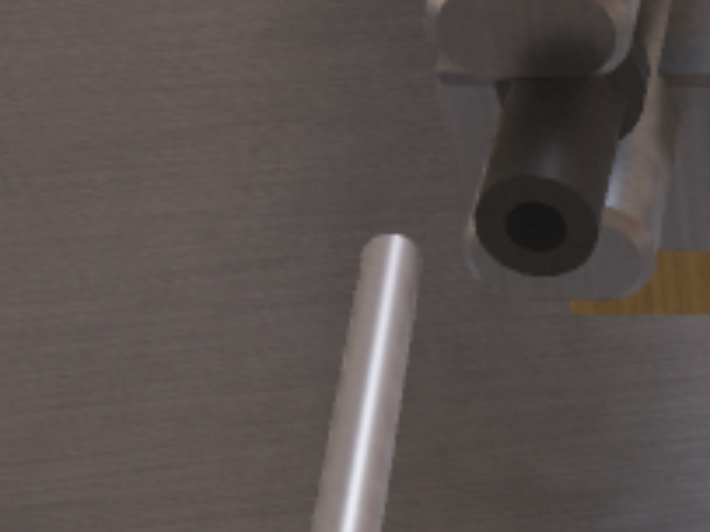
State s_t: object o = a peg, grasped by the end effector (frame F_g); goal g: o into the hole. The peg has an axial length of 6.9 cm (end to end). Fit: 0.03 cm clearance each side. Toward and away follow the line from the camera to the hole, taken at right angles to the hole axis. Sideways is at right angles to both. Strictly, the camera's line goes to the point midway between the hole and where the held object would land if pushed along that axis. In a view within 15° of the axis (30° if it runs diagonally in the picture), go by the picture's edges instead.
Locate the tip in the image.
(392, 258)
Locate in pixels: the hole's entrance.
(536, 226)
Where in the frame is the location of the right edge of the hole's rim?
(566, 235)
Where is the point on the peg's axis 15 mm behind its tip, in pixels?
(371, 384)
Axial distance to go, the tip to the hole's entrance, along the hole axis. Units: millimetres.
11.3 mm
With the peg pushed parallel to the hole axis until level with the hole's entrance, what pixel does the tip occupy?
(419, 173)
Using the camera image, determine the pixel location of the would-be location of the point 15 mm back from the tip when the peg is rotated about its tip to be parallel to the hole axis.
(352, 384)
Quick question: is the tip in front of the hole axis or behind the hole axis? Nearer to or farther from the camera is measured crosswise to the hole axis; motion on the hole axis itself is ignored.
in front
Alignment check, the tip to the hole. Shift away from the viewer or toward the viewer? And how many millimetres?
away, 1.7 mm
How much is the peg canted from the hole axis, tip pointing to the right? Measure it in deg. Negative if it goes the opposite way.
-4.7
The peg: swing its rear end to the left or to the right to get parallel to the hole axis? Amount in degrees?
left, 4.7°
